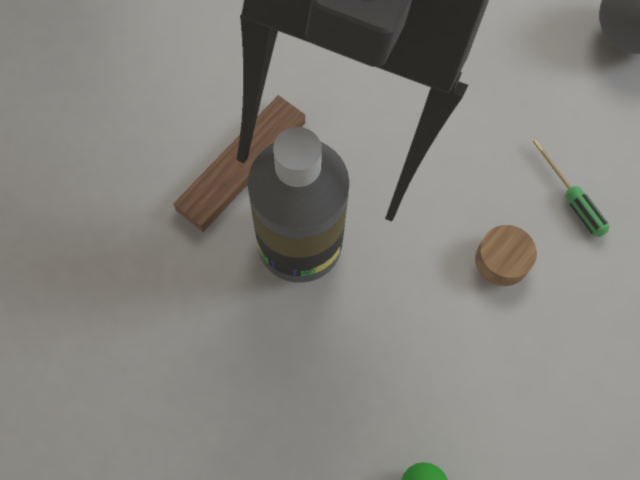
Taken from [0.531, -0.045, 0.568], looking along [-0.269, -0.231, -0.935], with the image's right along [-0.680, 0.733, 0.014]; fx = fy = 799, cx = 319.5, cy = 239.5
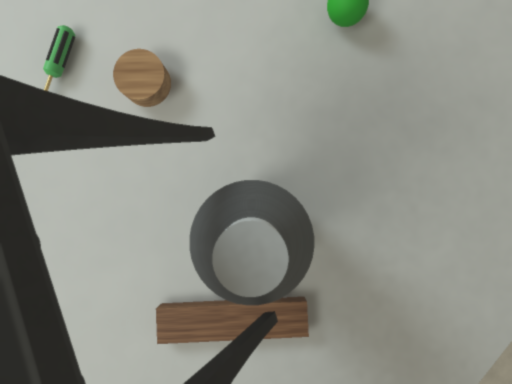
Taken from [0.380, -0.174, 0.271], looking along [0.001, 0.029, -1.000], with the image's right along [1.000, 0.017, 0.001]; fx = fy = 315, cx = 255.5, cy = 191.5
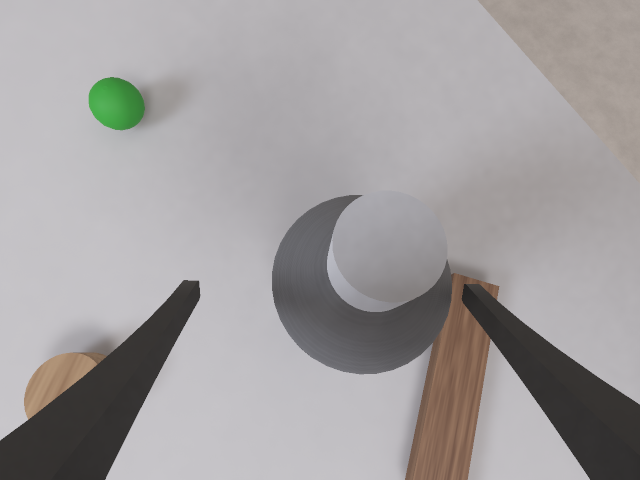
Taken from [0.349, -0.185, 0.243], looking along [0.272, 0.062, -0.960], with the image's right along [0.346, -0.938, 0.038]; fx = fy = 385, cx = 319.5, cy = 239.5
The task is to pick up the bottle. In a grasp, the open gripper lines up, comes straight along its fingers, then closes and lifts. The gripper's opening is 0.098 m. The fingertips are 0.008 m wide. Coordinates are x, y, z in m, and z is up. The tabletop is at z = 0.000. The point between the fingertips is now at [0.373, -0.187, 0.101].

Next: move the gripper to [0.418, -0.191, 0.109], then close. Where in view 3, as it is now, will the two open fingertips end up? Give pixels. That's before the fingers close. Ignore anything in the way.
[256, 178] and [511, 184]

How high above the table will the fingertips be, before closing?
0.109 m

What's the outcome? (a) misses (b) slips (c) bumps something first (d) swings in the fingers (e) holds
e
